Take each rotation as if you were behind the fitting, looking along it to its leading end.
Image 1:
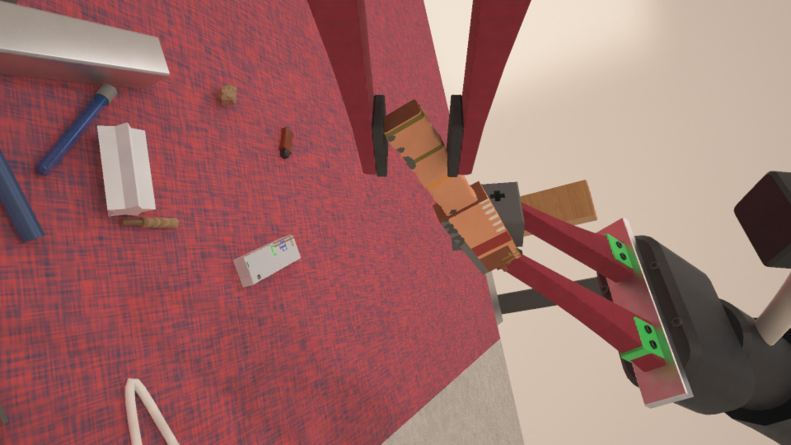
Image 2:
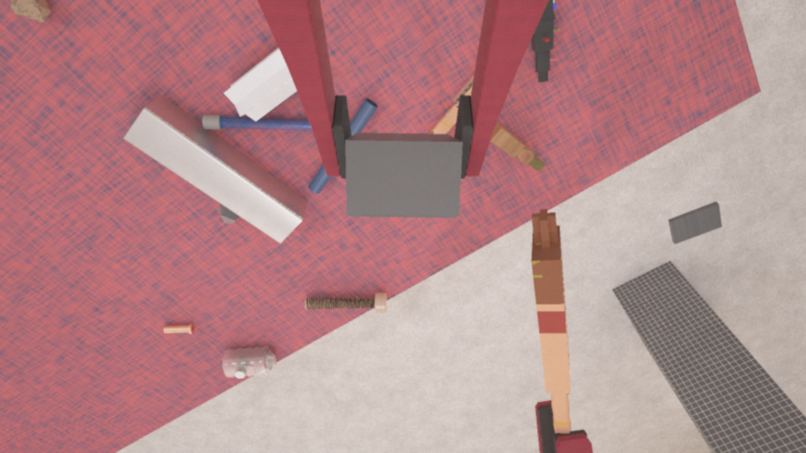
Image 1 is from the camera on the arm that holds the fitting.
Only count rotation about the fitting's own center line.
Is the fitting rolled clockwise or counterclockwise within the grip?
Counterclockwise
